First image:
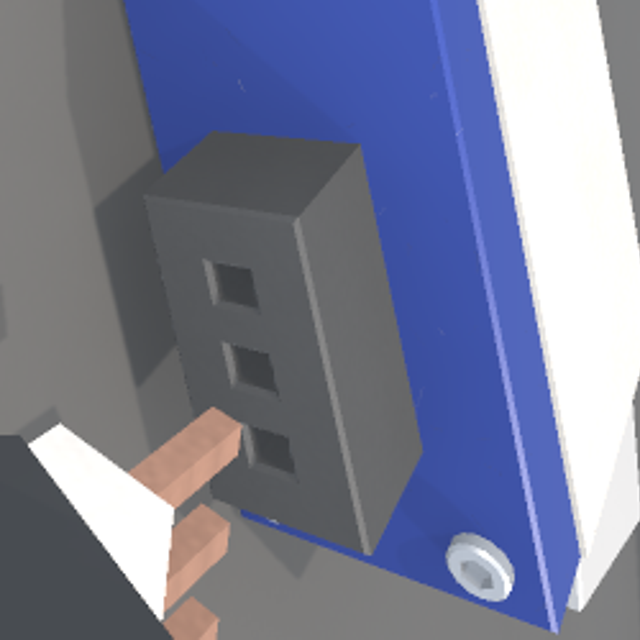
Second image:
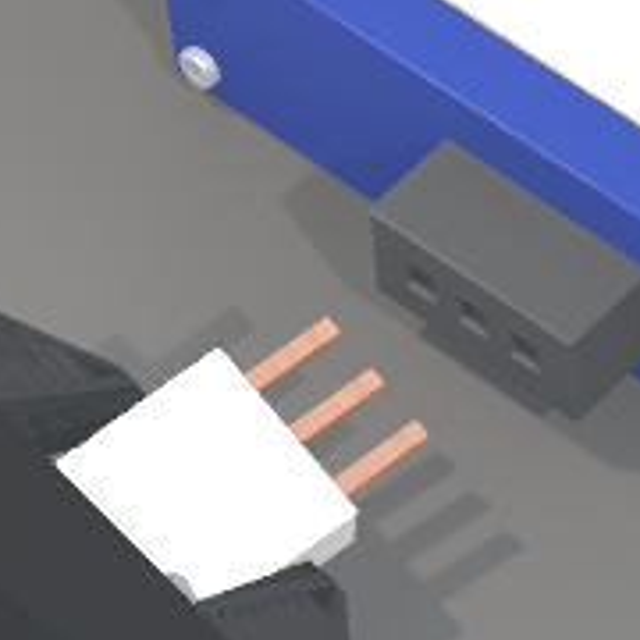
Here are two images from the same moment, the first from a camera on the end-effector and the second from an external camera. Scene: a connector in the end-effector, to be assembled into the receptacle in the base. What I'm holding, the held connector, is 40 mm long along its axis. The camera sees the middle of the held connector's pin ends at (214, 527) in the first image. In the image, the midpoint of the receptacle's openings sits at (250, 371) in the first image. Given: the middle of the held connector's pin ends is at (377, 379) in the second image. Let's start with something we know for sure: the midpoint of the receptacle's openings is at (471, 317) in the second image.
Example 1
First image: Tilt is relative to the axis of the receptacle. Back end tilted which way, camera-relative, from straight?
Toward the camera.
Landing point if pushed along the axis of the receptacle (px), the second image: (472, 292)
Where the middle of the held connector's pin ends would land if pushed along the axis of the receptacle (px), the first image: (305, 389)
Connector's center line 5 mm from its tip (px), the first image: (173, 564)
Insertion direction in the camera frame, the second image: [0.63, -0.64, 0.43]
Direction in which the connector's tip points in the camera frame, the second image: [0.75, -0.58, 0.31]
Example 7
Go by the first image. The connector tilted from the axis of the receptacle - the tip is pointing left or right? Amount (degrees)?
9 degrees right
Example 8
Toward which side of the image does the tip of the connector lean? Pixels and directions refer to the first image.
Right
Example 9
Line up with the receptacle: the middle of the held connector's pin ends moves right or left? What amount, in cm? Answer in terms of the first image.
0.43 cm left
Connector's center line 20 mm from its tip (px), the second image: (238, 478)
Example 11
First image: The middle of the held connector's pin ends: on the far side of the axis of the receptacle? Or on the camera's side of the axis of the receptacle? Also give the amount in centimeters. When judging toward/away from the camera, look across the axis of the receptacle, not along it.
0.28 cm to the camera's side
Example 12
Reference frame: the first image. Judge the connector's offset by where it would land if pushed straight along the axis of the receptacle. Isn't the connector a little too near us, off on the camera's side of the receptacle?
Yes
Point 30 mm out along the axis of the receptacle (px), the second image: (297, 478)
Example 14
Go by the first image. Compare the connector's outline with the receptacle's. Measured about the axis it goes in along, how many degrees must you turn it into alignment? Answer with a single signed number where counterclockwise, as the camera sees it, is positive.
+15 degrees
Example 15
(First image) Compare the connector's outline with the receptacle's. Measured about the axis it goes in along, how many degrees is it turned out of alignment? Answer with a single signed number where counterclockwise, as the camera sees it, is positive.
-15 degrees
